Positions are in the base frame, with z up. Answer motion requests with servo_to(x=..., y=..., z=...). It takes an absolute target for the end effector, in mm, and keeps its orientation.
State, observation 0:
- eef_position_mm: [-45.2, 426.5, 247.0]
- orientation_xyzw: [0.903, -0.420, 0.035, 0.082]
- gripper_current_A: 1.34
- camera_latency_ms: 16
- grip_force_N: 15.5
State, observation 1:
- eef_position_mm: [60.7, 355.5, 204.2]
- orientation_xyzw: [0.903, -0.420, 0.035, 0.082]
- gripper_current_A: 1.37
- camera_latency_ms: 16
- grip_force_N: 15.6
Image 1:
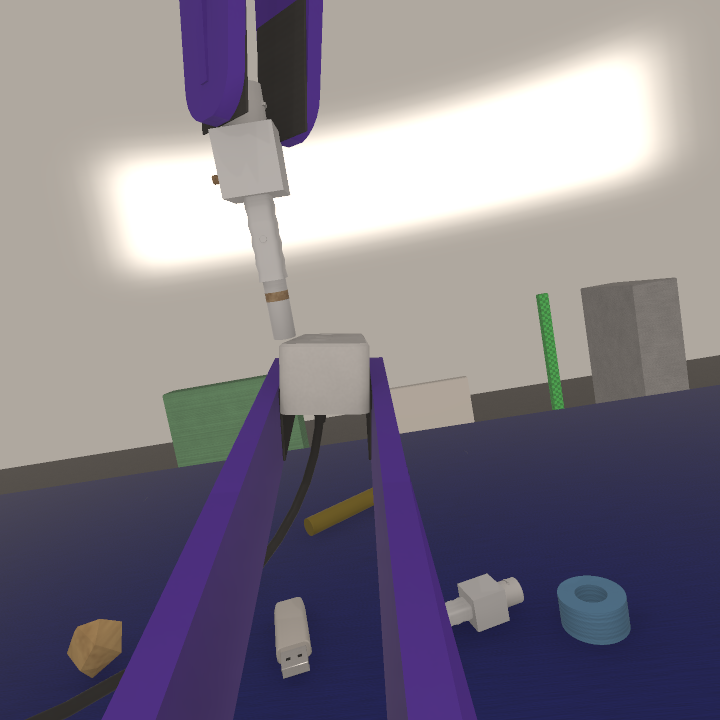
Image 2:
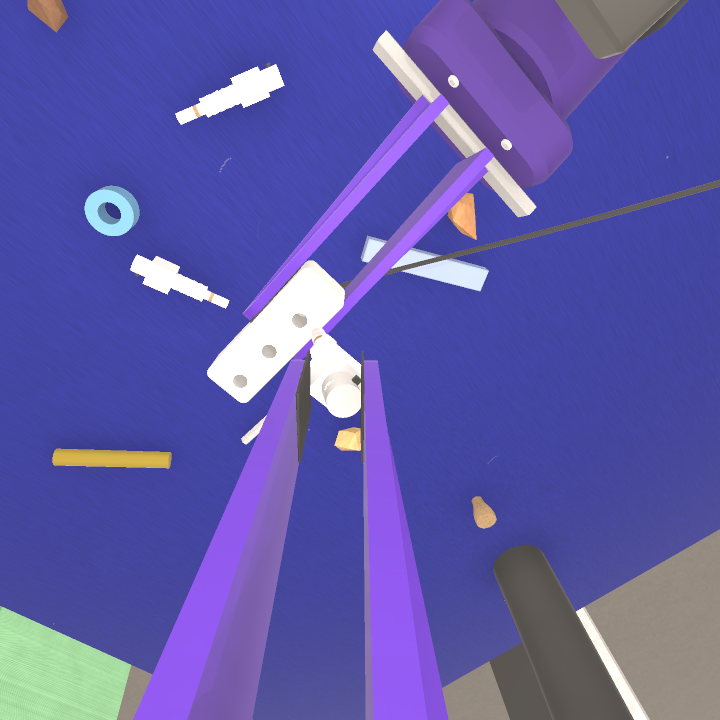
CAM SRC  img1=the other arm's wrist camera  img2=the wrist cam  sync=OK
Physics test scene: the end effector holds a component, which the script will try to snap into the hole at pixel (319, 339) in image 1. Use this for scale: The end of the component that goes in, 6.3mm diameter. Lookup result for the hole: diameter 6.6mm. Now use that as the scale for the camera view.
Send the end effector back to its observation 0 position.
servo_to(x=-45.2, y=426.5, z=247.0)
